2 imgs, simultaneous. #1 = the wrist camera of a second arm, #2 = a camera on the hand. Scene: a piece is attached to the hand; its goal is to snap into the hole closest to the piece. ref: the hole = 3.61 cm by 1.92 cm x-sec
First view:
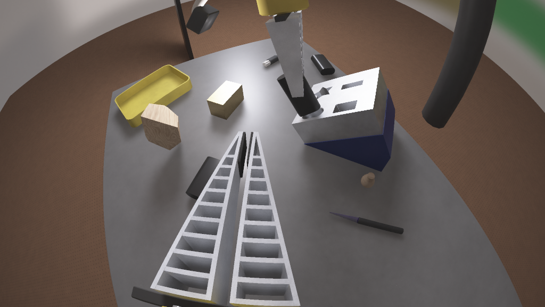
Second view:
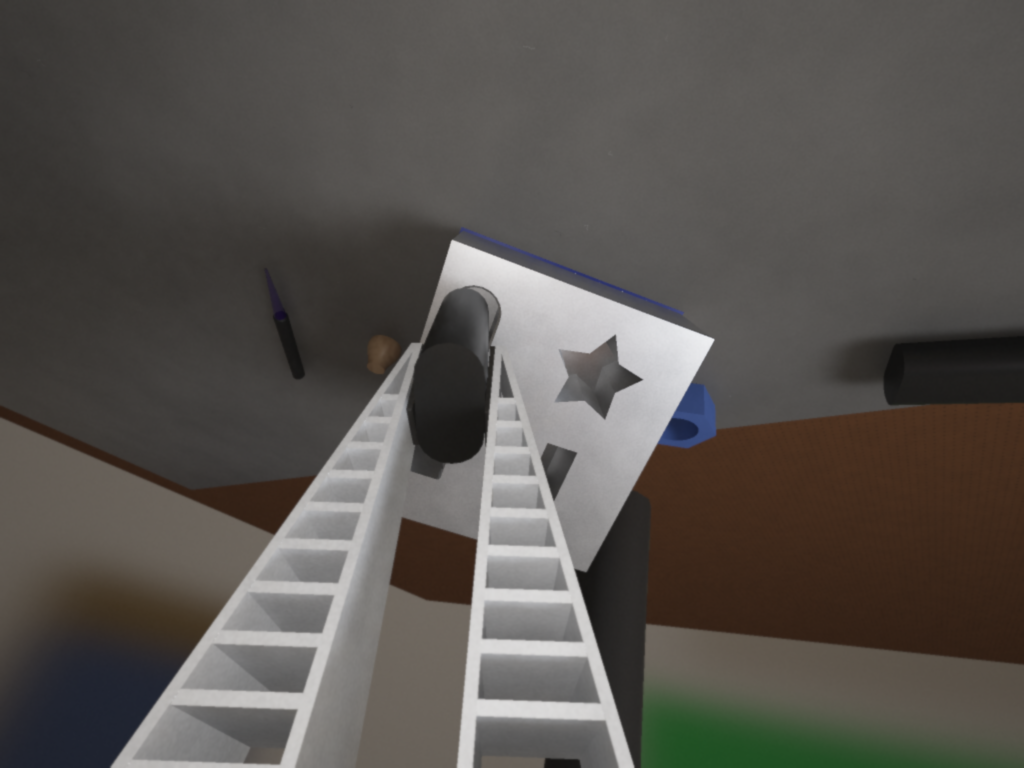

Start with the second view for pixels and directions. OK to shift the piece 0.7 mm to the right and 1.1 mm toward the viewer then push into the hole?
No. That move goes the wrong way. Tilt the piece's rear end 2° to the left, pivoting on its leading end. Twist it 19° clockwise, as seen from its rear end. Shift the piece 0.7 mm to the right and 1.1 mm away from the viewer. Then slide it straight in.
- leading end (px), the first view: [309, 110]
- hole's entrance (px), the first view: [312, 113]
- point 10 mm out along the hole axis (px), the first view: [309, 108]
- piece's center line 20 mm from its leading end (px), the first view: [303, 99]
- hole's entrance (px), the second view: [467, 332]
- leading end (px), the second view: [464, 333]
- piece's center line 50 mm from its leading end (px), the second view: [454, 386]
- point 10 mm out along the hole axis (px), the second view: [464, 339]
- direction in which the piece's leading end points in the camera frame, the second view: [-0.03, -0.40, 0.92]
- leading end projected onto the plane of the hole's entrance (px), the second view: [466, 329]
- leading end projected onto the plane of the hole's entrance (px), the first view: [311, 113]
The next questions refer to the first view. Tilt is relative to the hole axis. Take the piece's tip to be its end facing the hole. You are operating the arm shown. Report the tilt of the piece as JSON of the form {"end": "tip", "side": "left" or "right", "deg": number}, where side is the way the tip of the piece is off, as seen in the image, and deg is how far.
{"end": "tip", "side": "left", "deg": 2}
